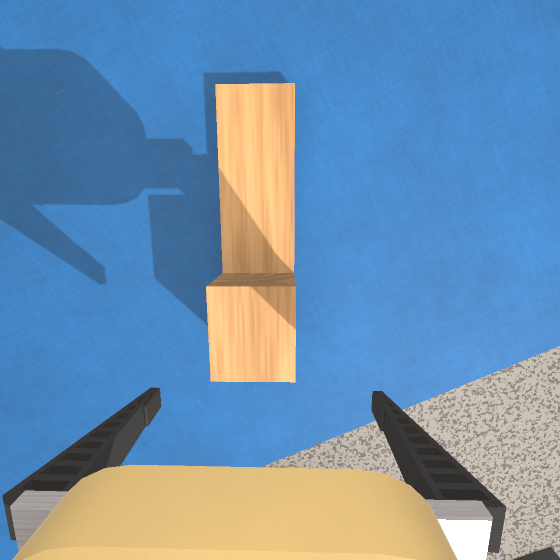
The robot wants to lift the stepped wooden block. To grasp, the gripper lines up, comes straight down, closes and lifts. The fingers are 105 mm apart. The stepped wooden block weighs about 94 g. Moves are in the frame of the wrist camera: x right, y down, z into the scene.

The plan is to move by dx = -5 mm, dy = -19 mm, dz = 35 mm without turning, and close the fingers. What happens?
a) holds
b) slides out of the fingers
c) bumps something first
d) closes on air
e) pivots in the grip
a

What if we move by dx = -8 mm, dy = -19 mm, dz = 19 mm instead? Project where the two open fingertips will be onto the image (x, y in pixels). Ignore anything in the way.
(159, 351) and (347, 353)

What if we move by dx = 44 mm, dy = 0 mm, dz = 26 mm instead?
(252, 380) and (433, 382)
